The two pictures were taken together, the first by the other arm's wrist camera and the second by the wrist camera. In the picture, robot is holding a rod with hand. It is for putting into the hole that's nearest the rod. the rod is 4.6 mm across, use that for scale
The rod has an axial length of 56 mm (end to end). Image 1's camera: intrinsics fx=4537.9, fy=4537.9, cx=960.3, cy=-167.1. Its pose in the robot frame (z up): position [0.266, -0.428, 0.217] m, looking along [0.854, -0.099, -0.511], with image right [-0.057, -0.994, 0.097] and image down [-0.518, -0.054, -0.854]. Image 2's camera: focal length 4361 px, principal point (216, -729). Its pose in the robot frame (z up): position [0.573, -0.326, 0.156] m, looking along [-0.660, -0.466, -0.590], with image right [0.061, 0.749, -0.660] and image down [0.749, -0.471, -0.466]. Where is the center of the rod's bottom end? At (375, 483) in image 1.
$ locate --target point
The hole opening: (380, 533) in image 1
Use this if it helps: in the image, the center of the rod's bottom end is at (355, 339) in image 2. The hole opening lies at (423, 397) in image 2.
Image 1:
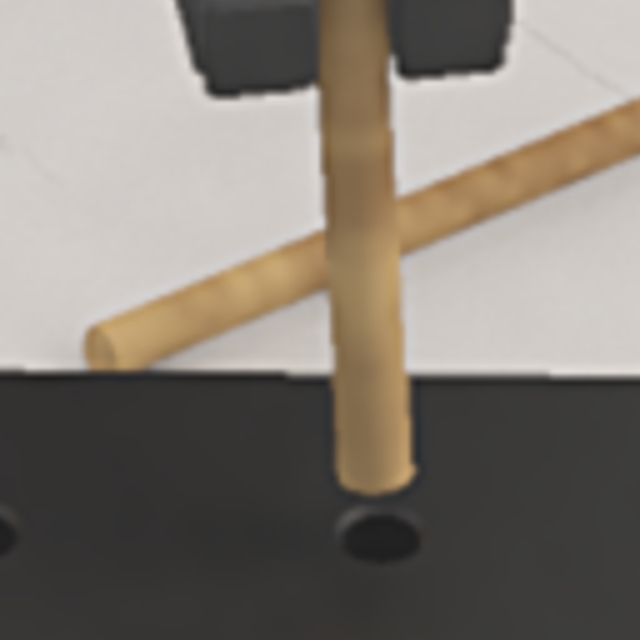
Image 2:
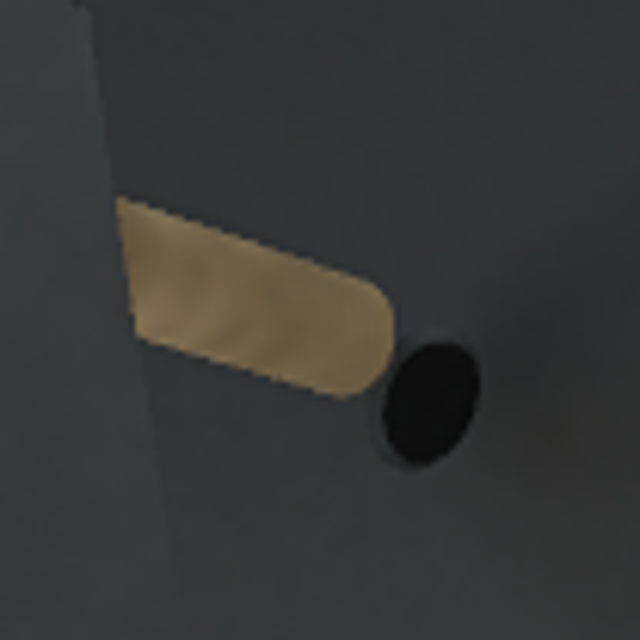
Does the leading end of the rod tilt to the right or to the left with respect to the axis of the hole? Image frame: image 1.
Right
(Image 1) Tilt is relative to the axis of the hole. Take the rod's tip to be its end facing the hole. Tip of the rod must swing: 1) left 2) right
1
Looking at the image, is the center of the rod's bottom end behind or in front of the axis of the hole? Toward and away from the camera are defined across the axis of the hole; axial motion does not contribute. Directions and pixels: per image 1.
In front
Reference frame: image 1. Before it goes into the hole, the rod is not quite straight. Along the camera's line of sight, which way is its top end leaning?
Away from the camera
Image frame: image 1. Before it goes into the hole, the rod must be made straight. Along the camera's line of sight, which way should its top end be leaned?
Toward the camera
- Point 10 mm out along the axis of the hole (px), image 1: (385, 409)
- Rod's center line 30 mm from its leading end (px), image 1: (351, 45)
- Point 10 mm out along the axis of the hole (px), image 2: (259, 315)
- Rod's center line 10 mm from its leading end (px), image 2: (211, 294)
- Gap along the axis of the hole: 5 mm
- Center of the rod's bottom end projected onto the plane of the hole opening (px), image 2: (429, 376)
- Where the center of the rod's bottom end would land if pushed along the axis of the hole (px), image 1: (373, 540)
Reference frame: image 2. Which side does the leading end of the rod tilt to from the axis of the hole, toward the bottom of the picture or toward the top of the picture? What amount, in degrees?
Up, 5.1°
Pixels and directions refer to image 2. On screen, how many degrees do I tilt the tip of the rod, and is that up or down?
5.1°, down
